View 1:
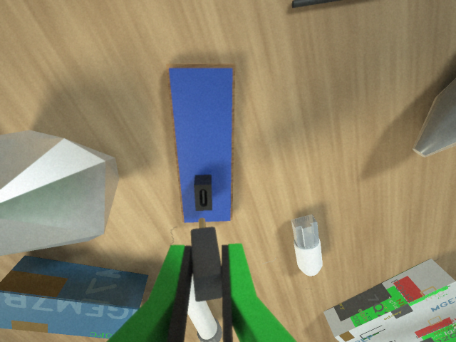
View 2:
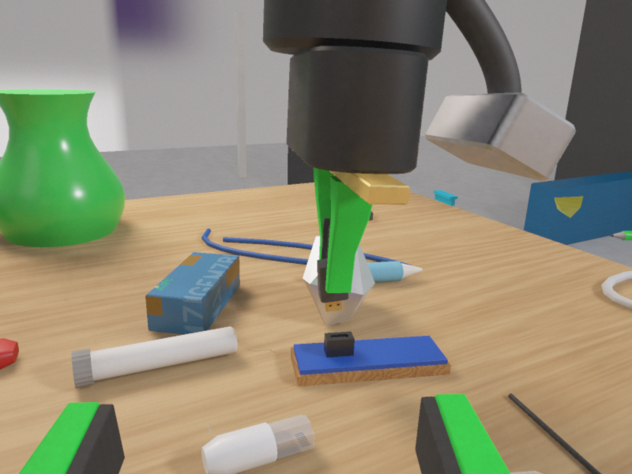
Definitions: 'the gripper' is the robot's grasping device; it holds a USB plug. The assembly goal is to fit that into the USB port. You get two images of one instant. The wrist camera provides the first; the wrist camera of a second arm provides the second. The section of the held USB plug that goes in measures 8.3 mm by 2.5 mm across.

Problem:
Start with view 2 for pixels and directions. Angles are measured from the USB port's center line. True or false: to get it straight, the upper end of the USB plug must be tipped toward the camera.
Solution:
False
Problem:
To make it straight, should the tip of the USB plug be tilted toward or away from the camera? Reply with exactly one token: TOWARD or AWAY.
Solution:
TOWARD
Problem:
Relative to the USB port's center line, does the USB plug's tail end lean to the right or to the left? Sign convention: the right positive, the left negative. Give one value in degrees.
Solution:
-4
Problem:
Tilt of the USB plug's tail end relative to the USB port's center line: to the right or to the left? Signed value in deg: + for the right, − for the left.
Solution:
-4
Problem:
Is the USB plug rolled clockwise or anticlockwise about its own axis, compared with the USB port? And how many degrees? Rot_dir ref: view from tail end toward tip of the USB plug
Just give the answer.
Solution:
0°
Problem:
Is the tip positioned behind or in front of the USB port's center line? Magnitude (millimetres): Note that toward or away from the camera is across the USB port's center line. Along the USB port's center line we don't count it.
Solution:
in front, 0.4 mm
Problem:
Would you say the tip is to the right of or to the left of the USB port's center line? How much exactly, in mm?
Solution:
left, 3.0 mm
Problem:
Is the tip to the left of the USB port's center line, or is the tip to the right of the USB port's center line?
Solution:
left
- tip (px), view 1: [202, 225]
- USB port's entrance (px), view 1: [203, 198]
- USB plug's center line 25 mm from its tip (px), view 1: [208, 288]
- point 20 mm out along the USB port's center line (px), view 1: [202, 230]
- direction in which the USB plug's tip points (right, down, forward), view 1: [-0.17, -0.54, 0.83]
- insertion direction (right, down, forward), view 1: [-0.07, -0.45, 0.89]
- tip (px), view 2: [334, 309]
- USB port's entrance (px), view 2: [339, 335]
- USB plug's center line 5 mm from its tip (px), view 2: [333, 300]
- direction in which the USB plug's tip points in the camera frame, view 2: [0.06, 0.91, 0.42]
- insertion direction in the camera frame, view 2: [-0.03, 0.95, 0.32]
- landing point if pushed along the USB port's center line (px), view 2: [332, 336]
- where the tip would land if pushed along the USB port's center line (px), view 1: [203, 204]
